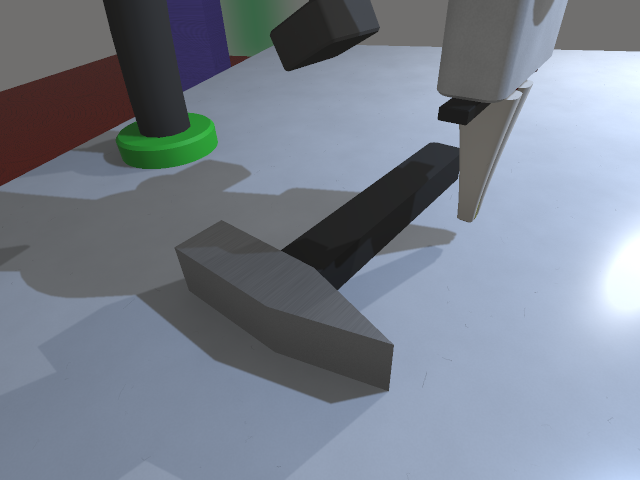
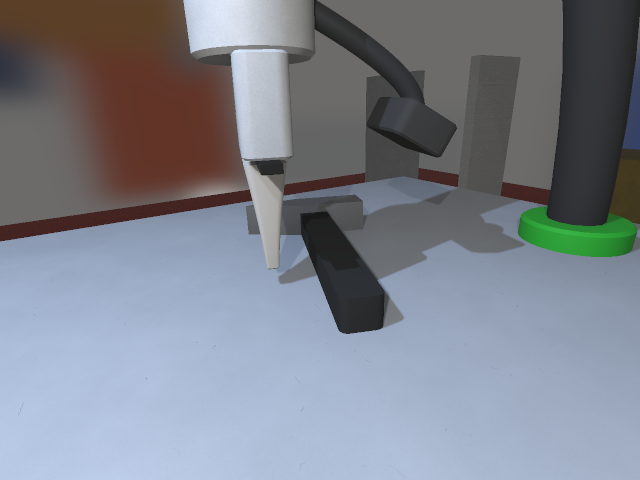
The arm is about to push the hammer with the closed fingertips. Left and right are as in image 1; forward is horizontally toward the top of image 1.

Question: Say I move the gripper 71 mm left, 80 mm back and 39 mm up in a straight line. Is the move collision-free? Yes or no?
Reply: Yes
